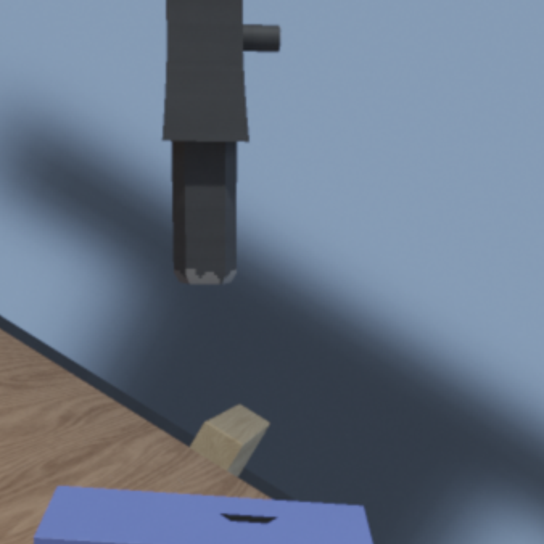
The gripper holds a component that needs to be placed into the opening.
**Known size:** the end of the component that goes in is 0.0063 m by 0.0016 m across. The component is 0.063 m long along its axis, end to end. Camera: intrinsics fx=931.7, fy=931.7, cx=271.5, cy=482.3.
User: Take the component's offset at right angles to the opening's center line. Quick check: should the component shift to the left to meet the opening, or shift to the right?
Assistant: It should shift to the right.
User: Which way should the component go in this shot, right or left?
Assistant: It should go right.
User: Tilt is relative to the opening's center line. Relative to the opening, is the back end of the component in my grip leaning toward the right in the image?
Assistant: No
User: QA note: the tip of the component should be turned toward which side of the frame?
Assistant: Left
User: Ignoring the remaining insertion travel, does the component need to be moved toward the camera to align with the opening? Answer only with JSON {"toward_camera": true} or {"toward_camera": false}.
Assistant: {"toward_camera": true}
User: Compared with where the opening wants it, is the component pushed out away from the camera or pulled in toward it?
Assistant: Pushed out
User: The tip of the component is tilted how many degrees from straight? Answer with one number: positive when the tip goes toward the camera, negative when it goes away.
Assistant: +3°
